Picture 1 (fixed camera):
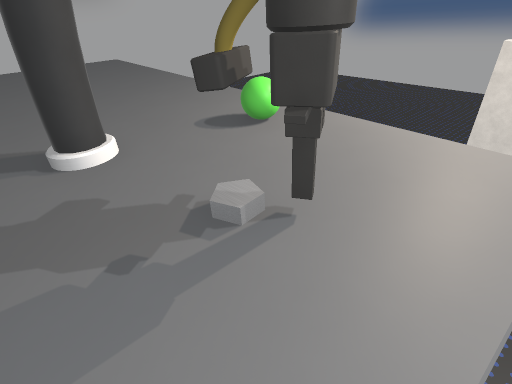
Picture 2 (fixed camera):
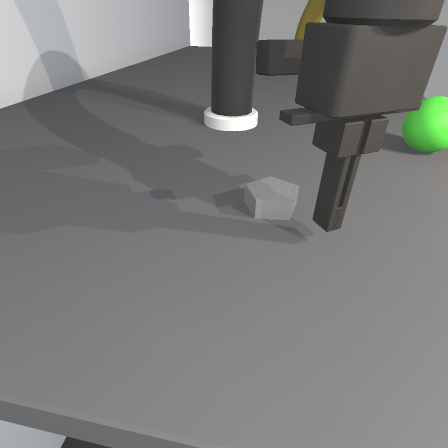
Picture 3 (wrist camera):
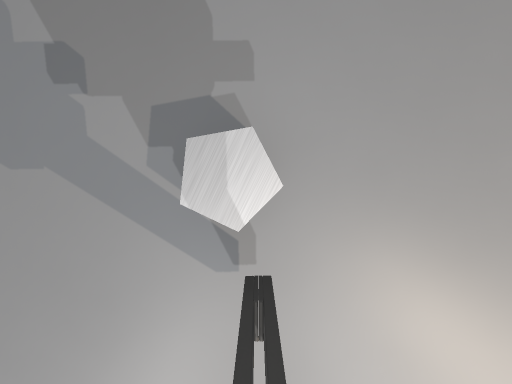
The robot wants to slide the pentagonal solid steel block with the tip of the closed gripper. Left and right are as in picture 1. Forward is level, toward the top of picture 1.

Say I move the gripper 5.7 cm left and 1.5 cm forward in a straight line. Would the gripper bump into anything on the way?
Yes
